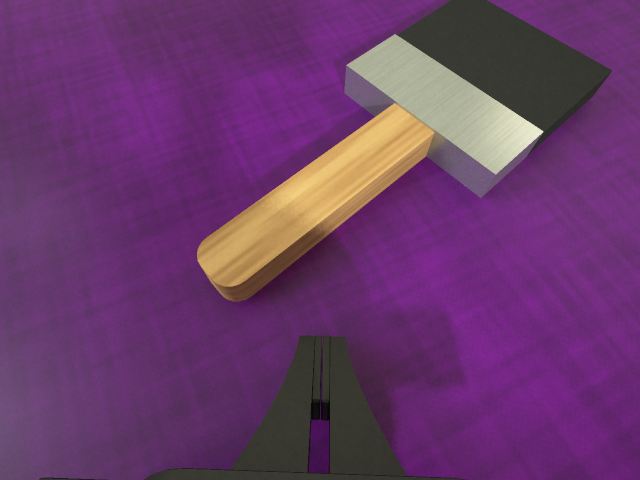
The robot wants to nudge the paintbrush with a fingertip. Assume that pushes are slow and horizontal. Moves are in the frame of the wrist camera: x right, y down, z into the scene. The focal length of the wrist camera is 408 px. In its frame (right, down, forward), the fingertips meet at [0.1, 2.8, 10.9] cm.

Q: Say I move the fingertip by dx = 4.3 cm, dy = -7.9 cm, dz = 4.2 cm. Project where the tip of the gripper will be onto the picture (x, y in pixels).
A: [437, 100]

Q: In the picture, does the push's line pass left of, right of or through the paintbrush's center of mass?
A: Through it

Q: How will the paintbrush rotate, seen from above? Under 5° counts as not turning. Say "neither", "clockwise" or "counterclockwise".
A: neither
